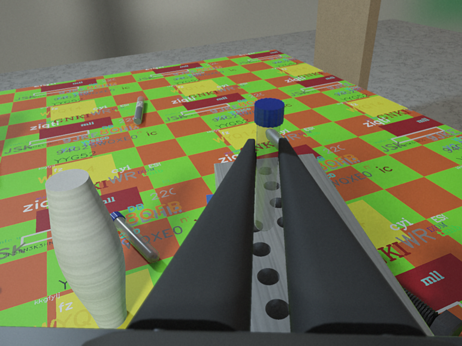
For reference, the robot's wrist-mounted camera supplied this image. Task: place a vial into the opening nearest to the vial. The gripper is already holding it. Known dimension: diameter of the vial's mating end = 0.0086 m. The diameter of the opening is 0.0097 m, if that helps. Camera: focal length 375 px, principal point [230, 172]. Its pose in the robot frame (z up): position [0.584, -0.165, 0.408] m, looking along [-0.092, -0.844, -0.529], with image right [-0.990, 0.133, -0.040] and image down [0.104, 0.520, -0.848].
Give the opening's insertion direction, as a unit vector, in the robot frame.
[0.00, 0.00, -1.00]
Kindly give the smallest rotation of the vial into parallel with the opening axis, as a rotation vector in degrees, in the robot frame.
[3, 1, 0]
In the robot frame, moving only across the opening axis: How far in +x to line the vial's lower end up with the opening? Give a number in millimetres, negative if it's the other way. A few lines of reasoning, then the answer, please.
Move right ≈ -1.5 mm, along [-0.98, 0.21, 0.00]
Move away from the camera ≈ 0.1 mm, along [-0.21, -0.98, 0.00]
x: -1.5 × -0.98 + 0.1 × -0.21 = 1.4 mm
=> +1.4
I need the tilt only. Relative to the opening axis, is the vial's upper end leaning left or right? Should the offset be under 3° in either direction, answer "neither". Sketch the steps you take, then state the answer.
Tip at [263, 228]
50 mm back along its center line: [268, 128]
If it were straight, that would be at [264, 126]
The difference has a component of 3.6 px right
At about 2.7 px/mm, that's 3.6 / 2.7 = 1.3 mm
Its upper end leans asin(1.3 / 50) = 1° that way, so its tip points left
=> neither
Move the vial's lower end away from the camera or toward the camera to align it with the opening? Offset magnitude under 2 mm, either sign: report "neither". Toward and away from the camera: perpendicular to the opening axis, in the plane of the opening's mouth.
neither
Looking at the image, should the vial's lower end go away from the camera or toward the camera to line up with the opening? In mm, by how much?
away, 0.1 mm
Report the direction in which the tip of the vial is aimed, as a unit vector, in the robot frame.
[0.02, -0.05, -1.00]
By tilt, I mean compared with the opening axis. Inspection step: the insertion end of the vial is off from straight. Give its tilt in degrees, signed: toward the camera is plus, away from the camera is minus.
-2°
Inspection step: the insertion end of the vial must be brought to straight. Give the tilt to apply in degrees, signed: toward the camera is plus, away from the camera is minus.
2°
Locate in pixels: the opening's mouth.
[260, 249]
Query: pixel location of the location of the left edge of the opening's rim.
[250, 249]
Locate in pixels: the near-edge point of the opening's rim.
[260, 256]
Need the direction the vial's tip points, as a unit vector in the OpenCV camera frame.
[0.02, 0.82, 0.57]
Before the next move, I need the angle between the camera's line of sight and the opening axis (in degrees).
46°
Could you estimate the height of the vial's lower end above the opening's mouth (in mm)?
12.5 mm
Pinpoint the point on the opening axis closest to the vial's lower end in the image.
[260, 228]
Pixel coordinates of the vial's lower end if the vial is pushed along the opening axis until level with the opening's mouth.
[263, 249]
